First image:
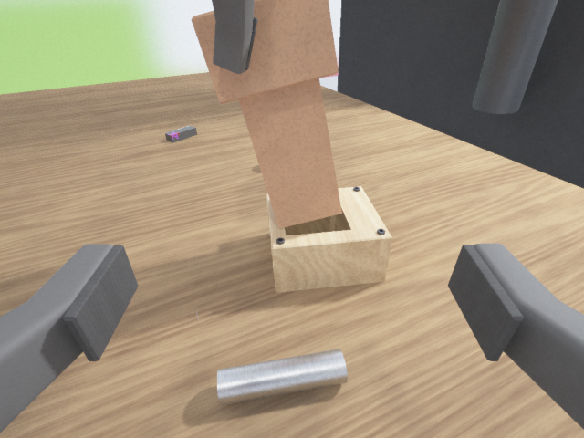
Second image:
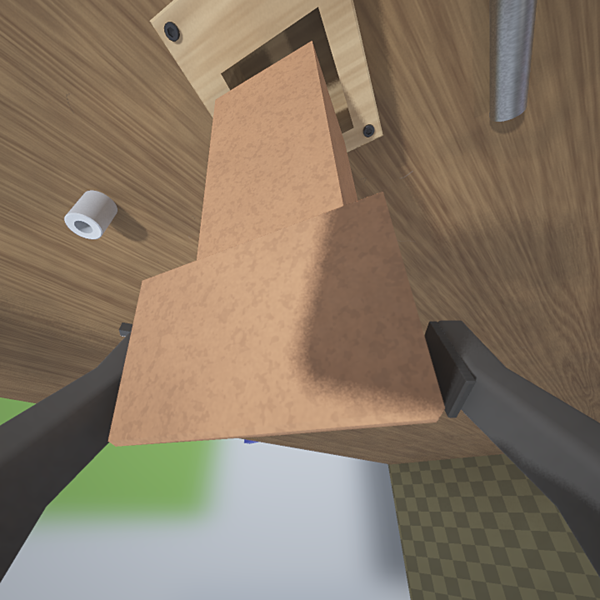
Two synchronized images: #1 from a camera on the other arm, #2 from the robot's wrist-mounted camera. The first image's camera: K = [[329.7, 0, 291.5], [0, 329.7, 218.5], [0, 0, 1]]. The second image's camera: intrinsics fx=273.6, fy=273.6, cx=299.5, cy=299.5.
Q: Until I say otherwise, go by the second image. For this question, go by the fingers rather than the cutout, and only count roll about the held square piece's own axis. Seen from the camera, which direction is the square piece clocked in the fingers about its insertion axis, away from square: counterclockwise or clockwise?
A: counterclockwise

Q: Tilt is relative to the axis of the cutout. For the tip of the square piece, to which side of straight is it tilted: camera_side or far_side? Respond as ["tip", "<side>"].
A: ["tip", "camera_side"]

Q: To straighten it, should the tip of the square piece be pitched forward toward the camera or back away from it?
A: The tip should be pitched back away from the camera.

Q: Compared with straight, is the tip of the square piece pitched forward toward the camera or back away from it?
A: The tip is pitched forward toward the camera.

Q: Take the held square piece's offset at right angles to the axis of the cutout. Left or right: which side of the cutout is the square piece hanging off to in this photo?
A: left

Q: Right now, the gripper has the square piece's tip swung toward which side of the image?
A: Left

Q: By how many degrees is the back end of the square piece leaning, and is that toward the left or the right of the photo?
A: 5°, toward the right.

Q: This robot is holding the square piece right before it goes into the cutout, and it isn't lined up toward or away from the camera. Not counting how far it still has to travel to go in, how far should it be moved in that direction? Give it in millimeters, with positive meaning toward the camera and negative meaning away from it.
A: +6.1 mm
